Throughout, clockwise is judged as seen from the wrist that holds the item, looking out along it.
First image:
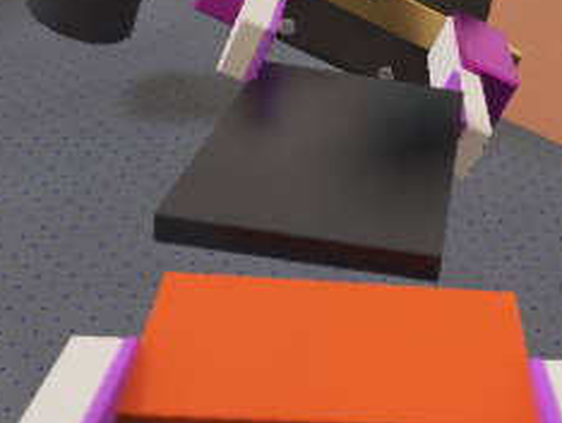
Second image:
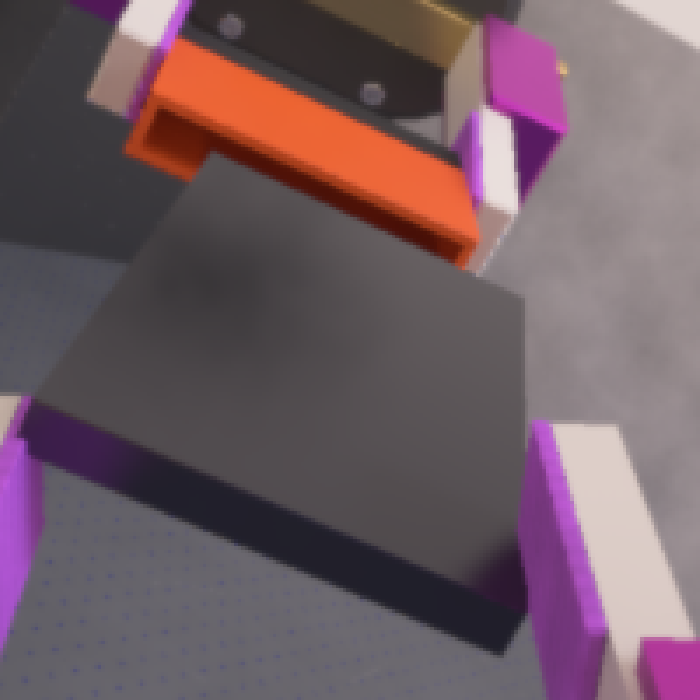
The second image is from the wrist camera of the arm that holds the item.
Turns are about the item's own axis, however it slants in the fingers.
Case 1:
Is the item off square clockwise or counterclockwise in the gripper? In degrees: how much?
20° clockwise
